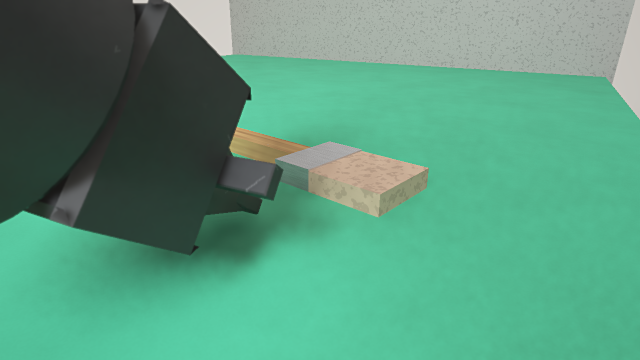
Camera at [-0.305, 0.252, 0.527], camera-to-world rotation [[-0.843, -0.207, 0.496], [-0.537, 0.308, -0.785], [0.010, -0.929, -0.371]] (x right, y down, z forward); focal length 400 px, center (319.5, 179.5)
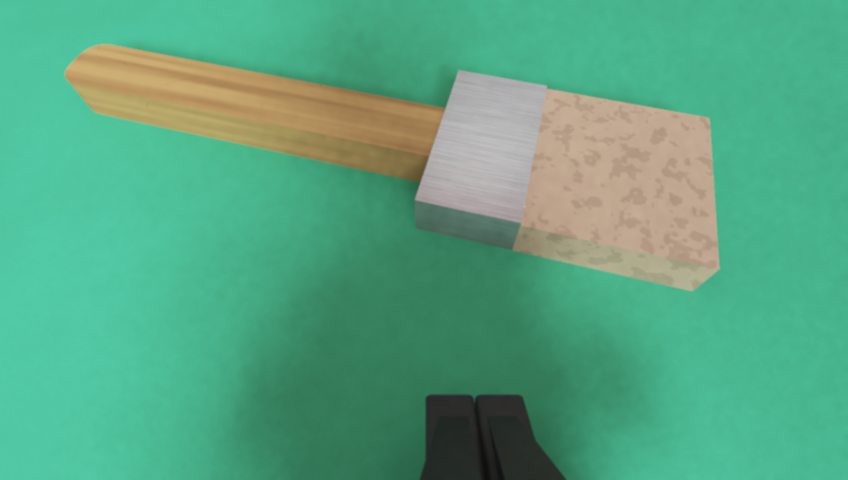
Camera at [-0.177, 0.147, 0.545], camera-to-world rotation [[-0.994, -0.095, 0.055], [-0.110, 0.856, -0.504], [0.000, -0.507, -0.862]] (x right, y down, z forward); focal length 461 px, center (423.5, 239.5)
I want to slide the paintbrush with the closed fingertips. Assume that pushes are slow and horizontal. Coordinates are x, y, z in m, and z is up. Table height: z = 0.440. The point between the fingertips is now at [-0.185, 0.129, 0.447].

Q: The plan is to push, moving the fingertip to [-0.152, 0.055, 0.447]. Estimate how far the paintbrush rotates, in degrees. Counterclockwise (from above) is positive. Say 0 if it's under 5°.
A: -13
